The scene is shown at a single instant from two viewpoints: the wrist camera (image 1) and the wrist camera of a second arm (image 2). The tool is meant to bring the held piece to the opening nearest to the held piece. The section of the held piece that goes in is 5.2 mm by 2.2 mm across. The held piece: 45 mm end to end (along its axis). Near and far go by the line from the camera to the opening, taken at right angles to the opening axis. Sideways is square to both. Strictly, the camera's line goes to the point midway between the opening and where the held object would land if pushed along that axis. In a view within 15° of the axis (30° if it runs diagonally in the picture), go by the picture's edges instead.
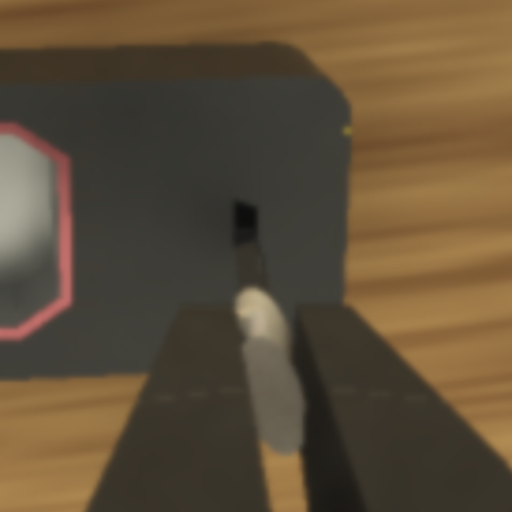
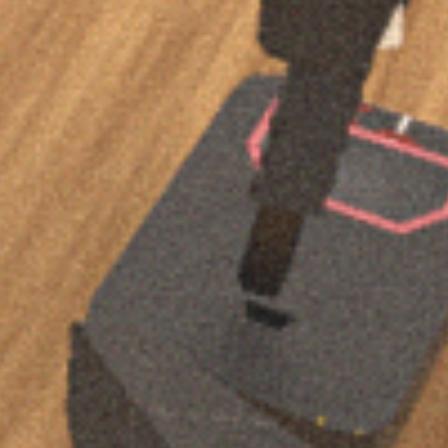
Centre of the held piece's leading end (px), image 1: (249, 245)
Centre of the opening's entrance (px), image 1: (245, 224)
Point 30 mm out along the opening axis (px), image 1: (298, 314)
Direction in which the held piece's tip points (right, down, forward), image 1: [0.00, -0.37, 0.93]
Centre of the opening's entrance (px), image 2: (266, 315)
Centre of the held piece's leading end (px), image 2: (259, 289)
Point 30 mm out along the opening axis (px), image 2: (322, 103)
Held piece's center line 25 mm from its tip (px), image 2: (319, 95)
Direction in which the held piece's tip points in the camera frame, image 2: [-0.06, 0.73, 0.68]
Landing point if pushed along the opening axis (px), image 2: (253, 310)
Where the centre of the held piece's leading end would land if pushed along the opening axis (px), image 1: (244, 236)

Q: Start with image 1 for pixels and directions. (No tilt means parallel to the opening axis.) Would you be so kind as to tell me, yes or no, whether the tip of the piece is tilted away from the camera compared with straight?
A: Yes

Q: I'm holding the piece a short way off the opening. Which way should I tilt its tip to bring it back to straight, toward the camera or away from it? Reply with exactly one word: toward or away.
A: toward

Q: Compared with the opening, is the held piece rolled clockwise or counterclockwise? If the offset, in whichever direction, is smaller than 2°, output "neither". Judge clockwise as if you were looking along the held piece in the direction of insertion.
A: Counterclockwise

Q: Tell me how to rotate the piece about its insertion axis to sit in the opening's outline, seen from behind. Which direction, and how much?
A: Clockwise, 17 degrees

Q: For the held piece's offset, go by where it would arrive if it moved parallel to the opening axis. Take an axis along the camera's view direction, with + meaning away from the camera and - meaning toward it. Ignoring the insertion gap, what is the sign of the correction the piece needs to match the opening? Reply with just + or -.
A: -

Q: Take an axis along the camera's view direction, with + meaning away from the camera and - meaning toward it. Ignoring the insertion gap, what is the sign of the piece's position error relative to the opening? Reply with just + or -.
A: +

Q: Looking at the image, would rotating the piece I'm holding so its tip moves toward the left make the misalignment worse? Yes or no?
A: No

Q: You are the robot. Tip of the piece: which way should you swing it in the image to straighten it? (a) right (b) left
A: b

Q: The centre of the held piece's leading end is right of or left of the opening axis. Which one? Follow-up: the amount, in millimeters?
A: Left, 0.8 mm
